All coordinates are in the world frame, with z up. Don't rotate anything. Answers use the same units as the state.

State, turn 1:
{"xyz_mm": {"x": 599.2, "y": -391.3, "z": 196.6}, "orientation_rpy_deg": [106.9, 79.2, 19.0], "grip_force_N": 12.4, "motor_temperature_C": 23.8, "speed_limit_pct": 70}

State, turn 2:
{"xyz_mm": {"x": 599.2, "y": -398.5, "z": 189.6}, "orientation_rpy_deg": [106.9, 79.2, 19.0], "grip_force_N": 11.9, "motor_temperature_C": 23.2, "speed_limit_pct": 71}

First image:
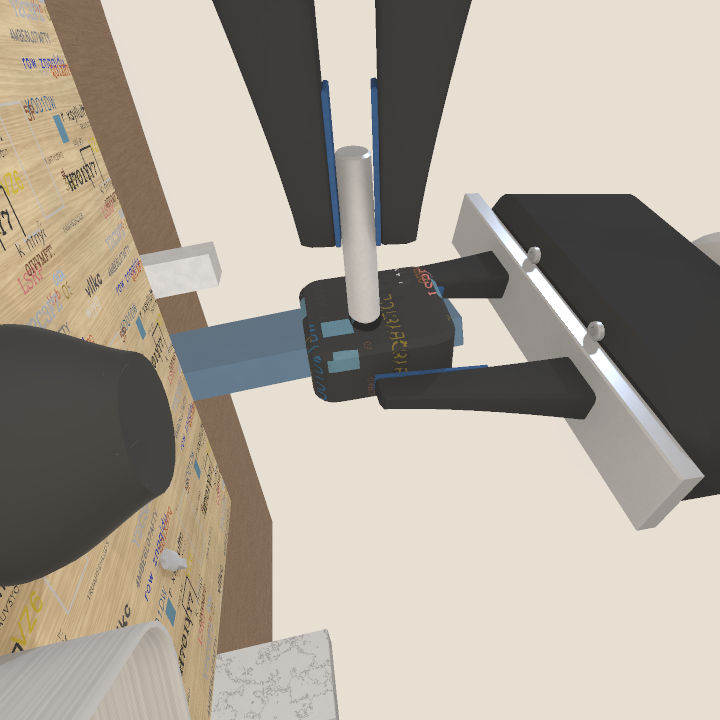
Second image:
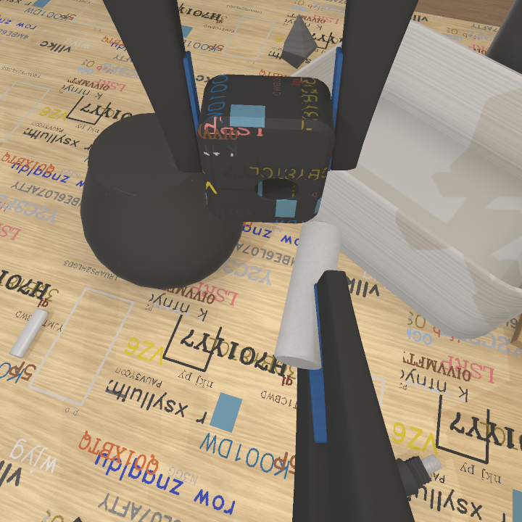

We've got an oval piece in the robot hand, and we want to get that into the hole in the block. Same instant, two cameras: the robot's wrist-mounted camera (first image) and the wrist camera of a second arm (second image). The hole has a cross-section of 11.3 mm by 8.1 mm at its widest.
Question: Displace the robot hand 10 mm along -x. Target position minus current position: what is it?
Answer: {"x": -10.0, "y": 0.0, "z": 0.0}
